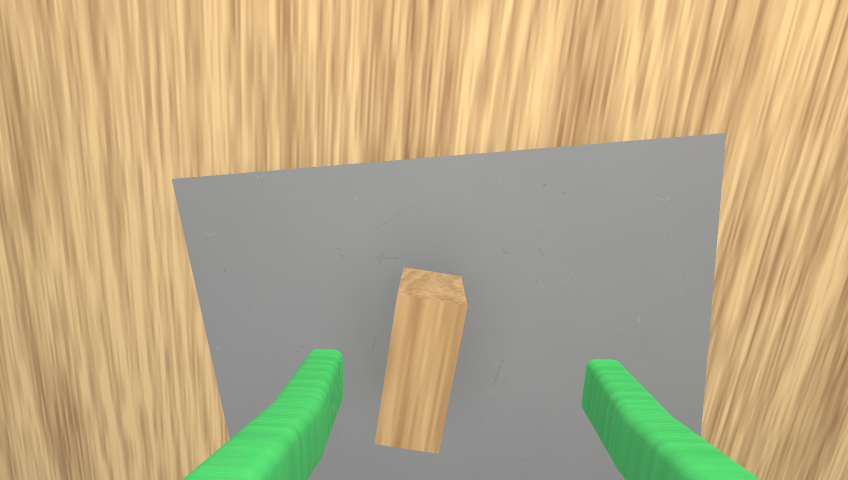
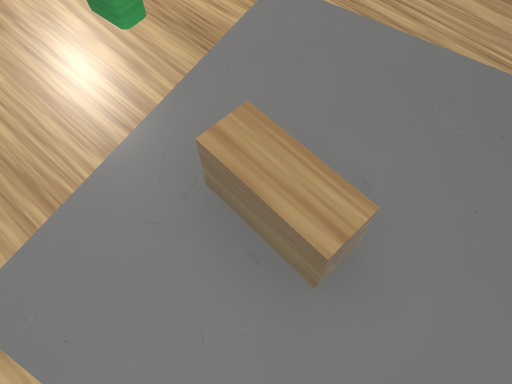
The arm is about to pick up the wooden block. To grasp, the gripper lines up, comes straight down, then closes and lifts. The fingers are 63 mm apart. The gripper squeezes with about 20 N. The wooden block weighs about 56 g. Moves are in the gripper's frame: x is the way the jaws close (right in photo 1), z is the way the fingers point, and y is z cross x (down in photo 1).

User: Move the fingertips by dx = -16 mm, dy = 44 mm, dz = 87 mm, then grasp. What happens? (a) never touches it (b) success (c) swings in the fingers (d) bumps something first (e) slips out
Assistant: b

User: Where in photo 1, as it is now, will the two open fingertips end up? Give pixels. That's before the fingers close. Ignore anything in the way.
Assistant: (348, 357) and (476, 361)

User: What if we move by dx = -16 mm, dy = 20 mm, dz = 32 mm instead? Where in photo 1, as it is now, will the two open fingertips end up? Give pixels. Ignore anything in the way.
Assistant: (318, 376) and (499, 383)

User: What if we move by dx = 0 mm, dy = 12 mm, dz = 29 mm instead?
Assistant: (361, 360) and (548, 367)
